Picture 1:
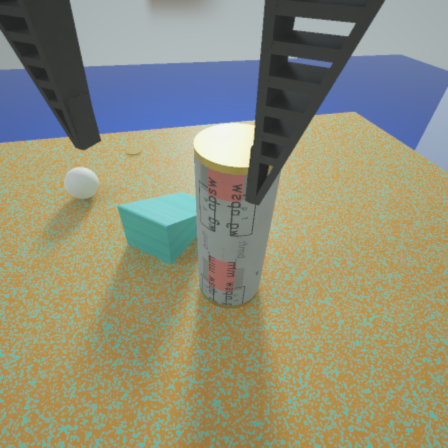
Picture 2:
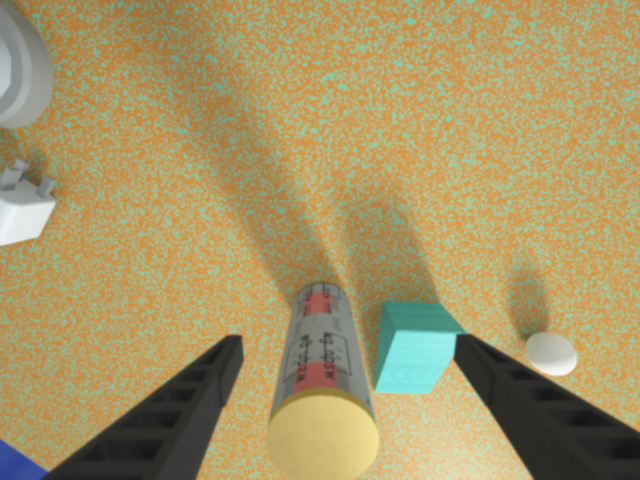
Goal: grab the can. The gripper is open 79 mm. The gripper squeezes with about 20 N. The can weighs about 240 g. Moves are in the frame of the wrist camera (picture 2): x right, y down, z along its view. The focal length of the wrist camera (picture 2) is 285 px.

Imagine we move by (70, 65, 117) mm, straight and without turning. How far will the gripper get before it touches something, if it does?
About 46 mm

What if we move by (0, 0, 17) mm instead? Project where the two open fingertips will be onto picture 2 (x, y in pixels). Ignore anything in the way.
(253, 333) and (435, 332)

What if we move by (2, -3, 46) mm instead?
(269, 309) and (417, 309)

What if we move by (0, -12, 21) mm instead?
(256, 303) and (431, 302)

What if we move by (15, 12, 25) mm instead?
(291, 352) and (462, 352)

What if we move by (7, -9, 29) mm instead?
(275, 306) and (440, 305)

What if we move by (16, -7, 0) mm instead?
(286, 329) and (497, 328)

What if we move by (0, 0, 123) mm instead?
(284, 289) and (382, 289)
